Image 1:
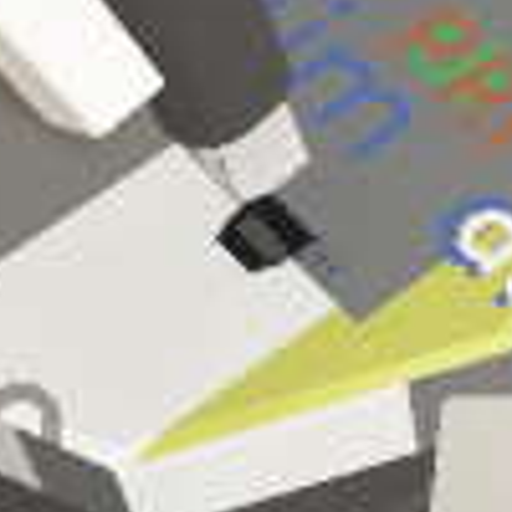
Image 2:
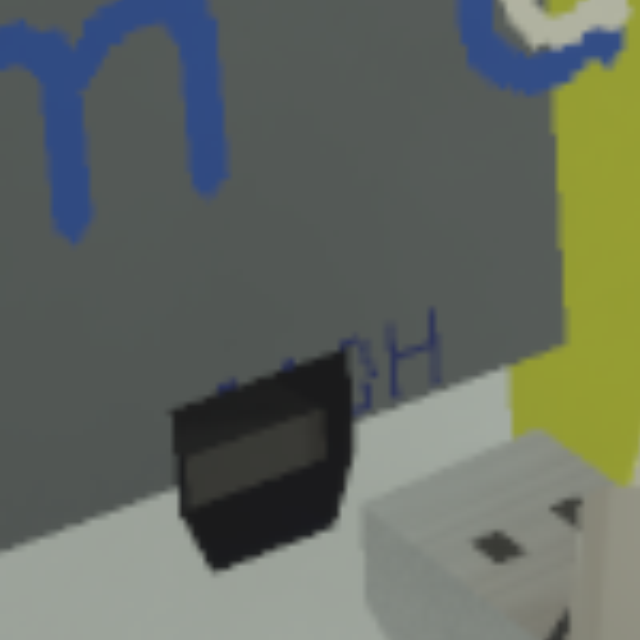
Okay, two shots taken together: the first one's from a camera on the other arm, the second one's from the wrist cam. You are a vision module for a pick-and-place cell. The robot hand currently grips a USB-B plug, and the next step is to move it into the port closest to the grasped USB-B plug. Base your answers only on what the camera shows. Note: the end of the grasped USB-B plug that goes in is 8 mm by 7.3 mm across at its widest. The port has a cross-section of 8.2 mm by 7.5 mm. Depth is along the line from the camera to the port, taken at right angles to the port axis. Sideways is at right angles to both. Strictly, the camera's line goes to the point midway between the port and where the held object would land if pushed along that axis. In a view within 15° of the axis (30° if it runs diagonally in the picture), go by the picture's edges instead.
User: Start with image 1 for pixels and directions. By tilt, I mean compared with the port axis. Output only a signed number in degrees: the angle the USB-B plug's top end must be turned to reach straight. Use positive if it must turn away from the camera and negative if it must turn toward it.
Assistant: 2
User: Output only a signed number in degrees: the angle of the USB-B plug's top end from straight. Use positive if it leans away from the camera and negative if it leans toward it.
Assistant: -2
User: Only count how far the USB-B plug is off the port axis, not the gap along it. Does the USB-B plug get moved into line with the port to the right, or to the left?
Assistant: left
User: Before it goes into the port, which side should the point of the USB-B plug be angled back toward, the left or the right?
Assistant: It should be angled back toward the left.
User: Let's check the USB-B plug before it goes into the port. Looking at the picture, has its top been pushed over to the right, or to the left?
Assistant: Left
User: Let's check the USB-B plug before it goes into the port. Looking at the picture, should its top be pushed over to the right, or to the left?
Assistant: Right
